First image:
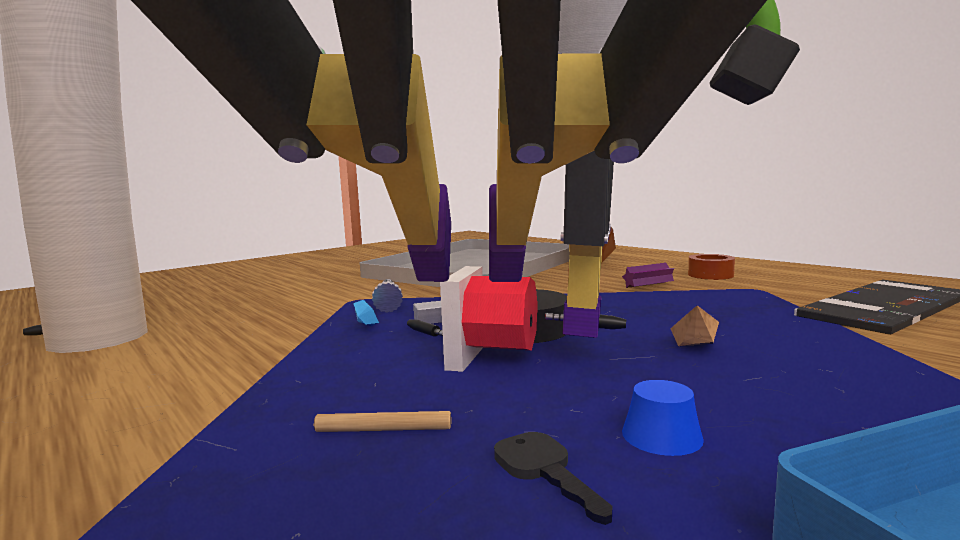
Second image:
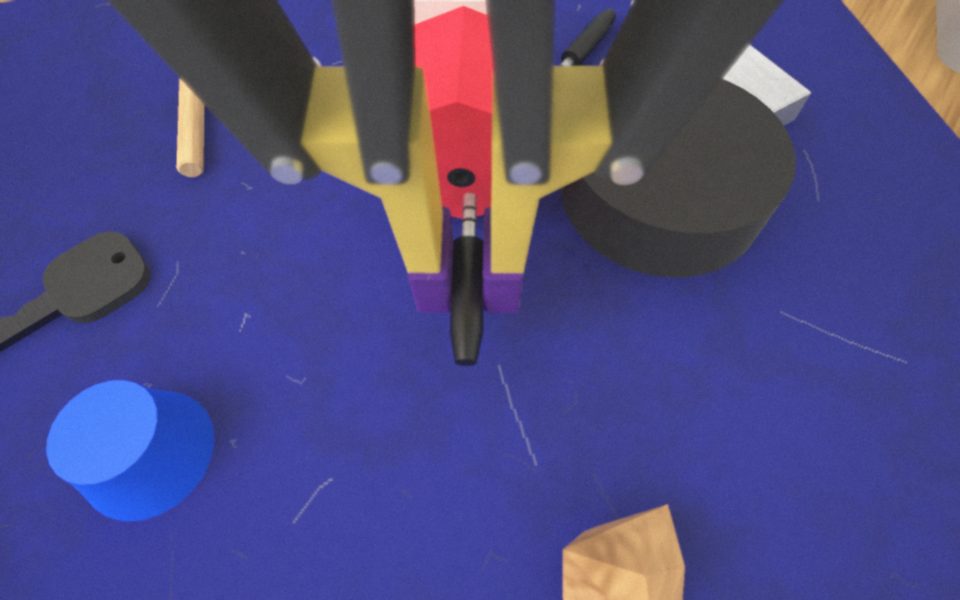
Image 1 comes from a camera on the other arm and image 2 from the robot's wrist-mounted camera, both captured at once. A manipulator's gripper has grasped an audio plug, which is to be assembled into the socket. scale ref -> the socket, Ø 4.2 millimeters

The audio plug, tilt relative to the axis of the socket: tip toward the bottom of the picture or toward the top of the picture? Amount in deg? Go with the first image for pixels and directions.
Up, 3°
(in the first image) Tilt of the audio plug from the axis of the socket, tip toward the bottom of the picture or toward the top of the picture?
Up
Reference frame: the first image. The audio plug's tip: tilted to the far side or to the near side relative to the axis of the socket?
Near side
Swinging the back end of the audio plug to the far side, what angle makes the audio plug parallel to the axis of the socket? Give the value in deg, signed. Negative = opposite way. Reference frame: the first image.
-2
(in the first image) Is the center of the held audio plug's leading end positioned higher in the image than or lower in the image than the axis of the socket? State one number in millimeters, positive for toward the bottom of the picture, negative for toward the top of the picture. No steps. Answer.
-2.9
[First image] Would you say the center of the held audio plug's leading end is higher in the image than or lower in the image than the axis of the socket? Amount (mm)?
Higher, 2.9 mm
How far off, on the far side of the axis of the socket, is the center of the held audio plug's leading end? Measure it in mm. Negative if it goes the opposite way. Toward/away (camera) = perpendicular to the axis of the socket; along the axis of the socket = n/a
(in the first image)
1.9
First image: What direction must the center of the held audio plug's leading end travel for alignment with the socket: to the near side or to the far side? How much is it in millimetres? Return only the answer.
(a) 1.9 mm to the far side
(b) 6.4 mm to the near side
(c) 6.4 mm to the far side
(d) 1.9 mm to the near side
d
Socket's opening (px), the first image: [531, 320]
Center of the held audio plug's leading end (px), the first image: [545, 316]
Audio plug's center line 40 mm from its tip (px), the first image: [618, 323]
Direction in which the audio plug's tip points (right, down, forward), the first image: [-0.97, -0.07, 0.25]
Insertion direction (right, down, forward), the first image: [-0.96, -0.02, 0.28]
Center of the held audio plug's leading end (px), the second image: [469, 195]
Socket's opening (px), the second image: [461, 177]
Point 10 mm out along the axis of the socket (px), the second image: [459, 208]
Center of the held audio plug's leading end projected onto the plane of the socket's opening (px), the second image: [471, 172]
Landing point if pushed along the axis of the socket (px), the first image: [531, 315]
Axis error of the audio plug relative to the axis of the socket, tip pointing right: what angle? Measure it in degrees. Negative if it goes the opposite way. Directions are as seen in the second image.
-1
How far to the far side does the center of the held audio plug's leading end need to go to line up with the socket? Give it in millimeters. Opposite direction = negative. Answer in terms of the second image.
2.5
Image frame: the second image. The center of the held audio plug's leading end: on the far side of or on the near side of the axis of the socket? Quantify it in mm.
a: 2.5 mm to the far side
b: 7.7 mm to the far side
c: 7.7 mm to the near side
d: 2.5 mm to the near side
d
